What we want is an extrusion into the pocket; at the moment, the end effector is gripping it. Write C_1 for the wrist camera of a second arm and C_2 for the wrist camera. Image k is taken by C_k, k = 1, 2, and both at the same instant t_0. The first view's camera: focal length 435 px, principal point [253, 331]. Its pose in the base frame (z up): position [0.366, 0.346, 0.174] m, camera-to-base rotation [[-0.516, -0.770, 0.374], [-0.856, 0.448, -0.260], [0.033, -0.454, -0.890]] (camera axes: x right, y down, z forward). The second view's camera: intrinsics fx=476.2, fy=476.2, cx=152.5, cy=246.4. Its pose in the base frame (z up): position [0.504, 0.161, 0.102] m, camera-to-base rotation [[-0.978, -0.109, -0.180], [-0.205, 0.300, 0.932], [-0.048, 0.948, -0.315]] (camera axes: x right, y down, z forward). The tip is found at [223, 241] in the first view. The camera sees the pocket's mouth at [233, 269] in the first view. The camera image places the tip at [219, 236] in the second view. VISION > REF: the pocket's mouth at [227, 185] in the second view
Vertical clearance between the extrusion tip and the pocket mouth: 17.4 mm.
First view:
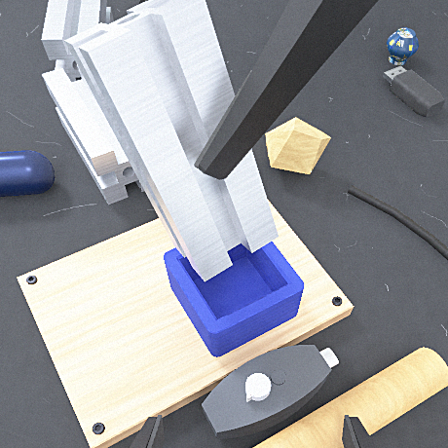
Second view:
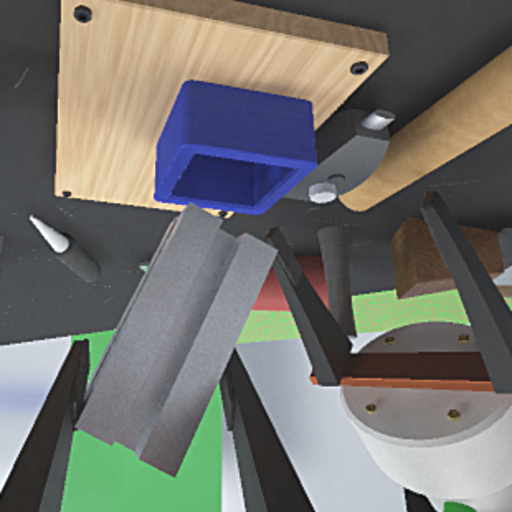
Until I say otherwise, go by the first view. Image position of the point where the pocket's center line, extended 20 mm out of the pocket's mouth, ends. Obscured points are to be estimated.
[232, 237]
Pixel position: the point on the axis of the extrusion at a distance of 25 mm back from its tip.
[197, 179]
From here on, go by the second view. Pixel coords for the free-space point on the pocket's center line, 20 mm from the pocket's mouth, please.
[228, 241]
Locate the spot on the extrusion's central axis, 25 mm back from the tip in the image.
[186, 304]
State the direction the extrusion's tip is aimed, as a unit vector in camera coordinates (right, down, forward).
[0.45, -0.86, 0.22]
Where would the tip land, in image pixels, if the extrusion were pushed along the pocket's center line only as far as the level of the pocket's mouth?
[219, 187]
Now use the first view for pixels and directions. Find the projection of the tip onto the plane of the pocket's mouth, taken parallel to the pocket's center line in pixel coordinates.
[224, 269]
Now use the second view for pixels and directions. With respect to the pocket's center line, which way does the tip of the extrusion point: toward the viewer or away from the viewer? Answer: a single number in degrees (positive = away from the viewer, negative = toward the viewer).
-0.2
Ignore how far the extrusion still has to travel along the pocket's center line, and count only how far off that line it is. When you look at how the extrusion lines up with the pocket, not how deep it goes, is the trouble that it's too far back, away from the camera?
Yes
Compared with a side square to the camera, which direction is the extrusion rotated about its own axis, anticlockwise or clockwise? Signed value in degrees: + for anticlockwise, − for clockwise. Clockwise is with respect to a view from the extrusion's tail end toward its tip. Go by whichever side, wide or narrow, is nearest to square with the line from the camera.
-10.5
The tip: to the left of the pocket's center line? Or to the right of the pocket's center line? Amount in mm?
2.7 mm left
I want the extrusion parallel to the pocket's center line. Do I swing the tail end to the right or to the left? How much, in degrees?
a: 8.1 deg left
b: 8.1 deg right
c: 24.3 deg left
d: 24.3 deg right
d
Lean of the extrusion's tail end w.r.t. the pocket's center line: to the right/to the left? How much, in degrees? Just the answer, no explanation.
24.3 deg left
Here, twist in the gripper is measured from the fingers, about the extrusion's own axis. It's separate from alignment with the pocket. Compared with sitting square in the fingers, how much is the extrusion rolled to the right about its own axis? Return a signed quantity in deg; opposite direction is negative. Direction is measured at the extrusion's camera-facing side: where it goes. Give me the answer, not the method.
+10.4
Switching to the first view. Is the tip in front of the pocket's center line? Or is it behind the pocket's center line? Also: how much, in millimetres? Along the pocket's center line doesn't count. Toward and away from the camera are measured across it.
0.5 mm behind
